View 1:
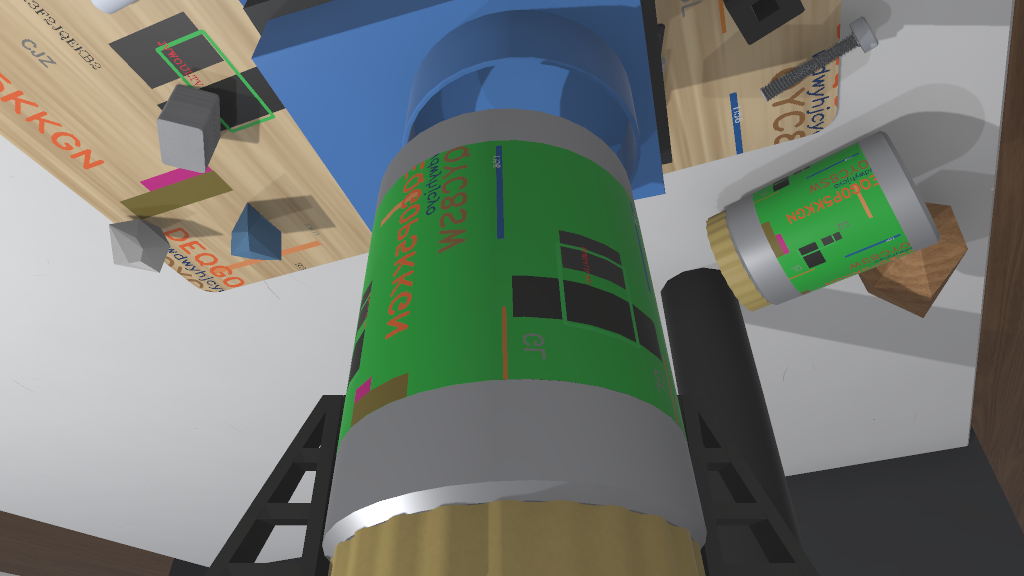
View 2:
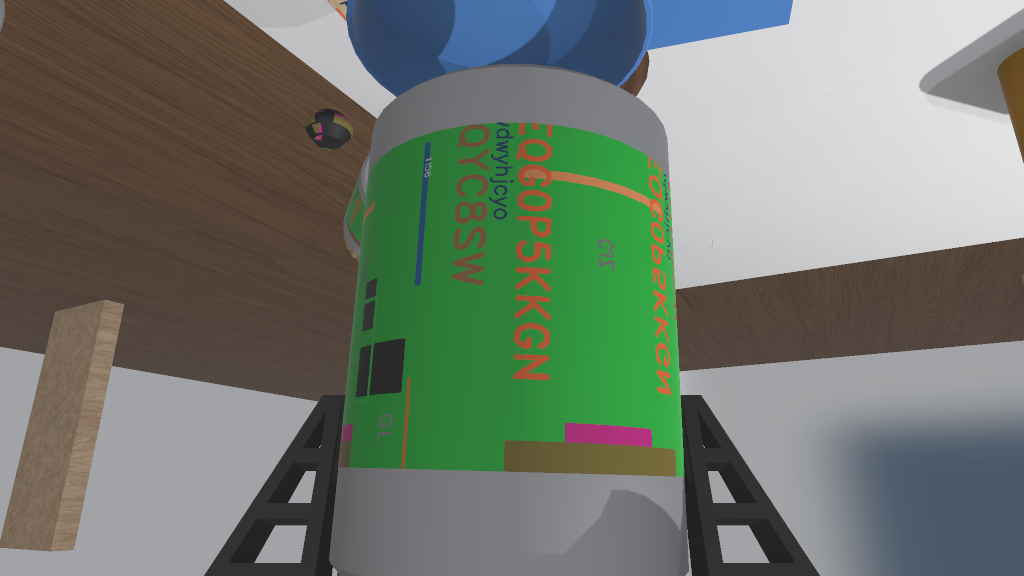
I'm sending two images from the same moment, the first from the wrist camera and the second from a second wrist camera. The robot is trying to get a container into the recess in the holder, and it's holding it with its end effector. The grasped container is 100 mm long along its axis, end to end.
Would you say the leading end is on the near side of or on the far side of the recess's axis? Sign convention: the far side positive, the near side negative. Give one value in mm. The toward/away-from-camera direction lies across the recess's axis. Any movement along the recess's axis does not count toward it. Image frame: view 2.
5.5
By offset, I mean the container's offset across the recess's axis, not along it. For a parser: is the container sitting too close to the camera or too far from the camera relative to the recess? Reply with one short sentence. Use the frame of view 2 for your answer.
It is too far from the camera.
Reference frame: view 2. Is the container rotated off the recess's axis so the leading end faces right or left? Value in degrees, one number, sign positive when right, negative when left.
2
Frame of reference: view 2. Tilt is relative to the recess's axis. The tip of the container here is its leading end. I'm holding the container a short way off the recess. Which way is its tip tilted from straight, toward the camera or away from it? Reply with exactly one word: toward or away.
toward
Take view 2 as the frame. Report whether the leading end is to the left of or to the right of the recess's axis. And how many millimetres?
4.4 mm right
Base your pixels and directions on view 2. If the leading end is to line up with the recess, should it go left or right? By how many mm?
4.4 mm left
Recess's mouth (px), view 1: [521, 164]
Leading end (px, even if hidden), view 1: [505, 210]
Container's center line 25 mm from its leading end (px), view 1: [507, 284]
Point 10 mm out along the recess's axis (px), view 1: [521, 188]
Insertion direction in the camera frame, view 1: [0.00, -0.79, 0.61]
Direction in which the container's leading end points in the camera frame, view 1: [-0.03, -0.77, 0.63]
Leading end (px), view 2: [519, 148]
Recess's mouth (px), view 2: [500, 43]
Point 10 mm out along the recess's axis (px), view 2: [500, 80]
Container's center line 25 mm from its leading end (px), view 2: [516, 252]
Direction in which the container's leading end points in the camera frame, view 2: [0.03, -0.96, 0.28]
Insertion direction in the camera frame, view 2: [0.00, -0.95, 0.32]
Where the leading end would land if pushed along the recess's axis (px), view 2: [519, 59]
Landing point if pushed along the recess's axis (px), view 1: [506, 149]
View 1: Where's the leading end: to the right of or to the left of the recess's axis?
Left
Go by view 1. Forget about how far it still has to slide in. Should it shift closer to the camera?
No
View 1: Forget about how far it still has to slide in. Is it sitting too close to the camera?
Yes
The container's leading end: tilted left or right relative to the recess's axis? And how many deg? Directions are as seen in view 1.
2° left
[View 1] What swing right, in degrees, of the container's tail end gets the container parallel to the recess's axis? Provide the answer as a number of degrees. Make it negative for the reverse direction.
-2
